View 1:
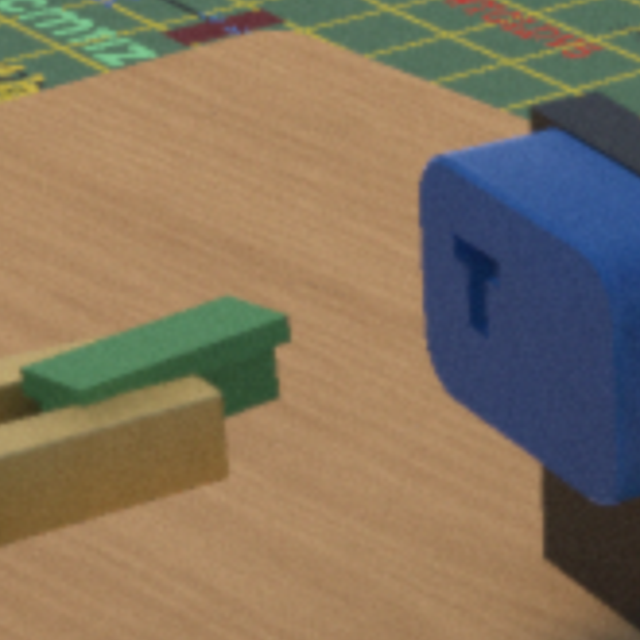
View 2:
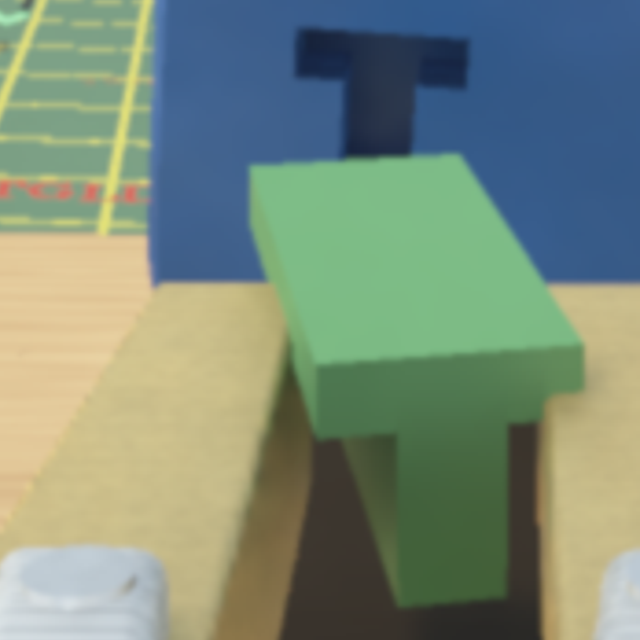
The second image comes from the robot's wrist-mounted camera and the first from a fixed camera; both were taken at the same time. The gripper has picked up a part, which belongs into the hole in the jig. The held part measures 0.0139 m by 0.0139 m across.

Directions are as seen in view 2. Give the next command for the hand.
Swing the part's tail end 12° left, pivoting on its tip. Roll it 4° clockwise, as seen from its tail end. Shift the part 1 mm left and 1 mm to the near side. Then push it straight in.
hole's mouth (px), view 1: (477,289)
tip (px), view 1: (263,349)
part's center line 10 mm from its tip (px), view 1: (205,370)
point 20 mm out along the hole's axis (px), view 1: (353,320)
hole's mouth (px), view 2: (377,117)
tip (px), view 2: (356,260)
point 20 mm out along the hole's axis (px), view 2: (362,188)
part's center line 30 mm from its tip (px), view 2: (436,444)
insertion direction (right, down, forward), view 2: [0.01, -0.25, 0.97]
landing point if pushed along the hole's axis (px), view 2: (384,124)
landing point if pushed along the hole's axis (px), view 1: (479,294)
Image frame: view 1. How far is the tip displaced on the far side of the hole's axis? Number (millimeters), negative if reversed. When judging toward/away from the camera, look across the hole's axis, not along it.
0
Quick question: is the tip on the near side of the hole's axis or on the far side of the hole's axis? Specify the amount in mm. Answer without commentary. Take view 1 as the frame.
0 mm
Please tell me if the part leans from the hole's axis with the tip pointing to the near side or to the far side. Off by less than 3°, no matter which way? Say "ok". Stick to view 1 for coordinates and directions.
far side
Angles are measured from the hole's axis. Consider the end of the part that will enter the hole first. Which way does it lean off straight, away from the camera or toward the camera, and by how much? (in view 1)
Away from the camera, 11°
